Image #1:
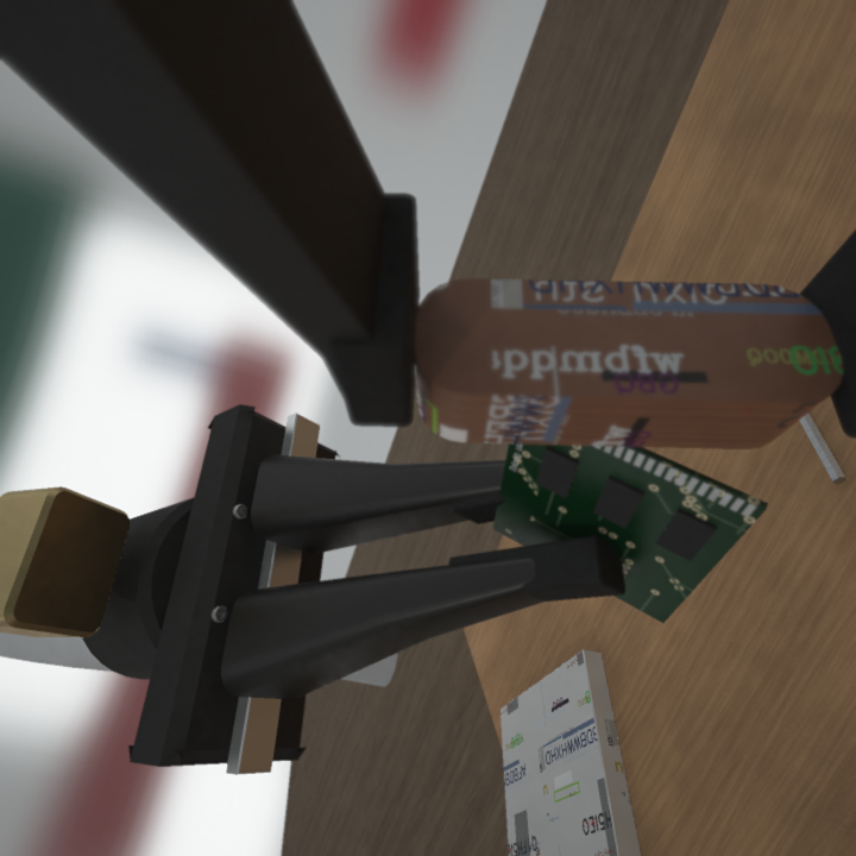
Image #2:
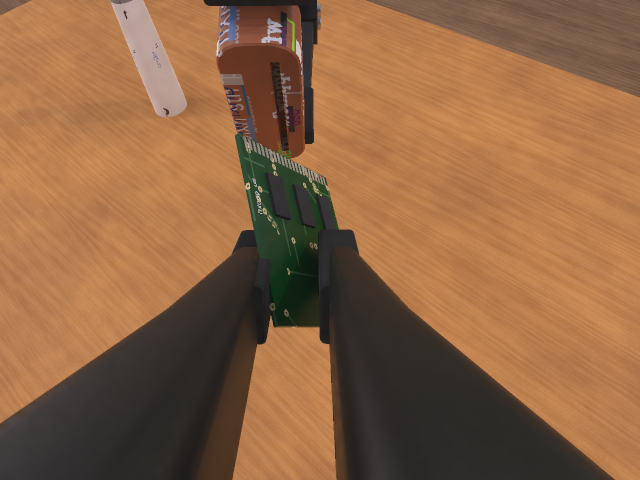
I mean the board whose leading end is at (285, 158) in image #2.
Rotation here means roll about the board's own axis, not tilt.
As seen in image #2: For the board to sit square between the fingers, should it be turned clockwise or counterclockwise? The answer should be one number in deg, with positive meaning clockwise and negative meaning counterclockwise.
31
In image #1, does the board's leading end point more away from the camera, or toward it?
toward
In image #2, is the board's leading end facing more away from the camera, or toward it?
away
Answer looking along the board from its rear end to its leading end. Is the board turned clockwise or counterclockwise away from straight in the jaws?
counterclockwise
